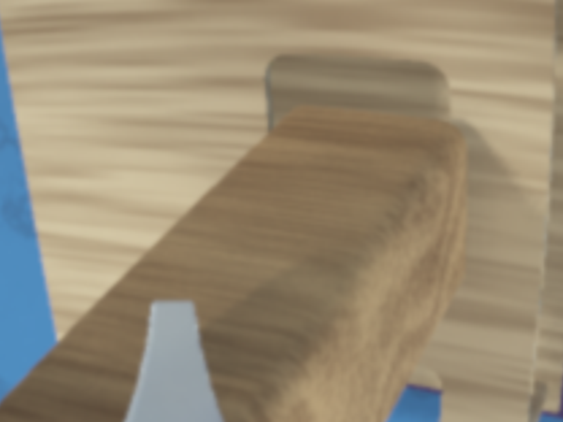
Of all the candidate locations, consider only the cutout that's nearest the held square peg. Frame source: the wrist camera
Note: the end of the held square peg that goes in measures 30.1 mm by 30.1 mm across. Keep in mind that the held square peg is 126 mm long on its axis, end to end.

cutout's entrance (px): [356, 148]
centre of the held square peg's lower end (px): [377, 196]
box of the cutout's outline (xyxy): [262, 52, 450, 248]
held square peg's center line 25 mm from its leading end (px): [318, 275]
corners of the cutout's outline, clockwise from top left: [262, 52], [450, 63], [448, 248], [274, 225]
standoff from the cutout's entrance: 2.5 mm
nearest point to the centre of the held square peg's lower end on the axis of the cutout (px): [351, 153]
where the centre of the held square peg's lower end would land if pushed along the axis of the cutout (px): [381, 191]
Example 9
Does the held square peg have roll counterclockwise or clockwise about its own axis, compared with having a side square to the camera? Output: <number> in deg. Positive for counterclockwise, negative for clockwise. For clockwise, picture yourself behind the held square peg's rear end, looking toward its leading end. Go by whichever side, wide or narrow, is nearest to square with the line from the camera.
34
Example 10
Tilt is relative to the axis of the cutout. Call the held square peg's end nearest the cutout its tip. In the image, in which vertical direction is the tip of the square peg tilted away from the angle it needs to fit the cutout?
Up
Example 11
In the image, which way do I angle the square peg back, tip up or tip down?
Tip down
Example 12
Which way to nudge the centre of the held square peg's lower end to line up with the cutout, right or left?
left
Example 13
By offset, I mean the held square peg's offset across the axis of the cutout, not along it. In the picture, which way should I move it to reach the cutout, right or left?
left
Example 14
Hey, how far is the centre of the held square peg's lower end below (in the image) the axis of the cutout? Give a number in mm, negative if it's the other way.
6.5
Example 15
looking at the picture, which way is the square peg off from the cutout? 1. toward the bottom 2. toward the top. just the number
1
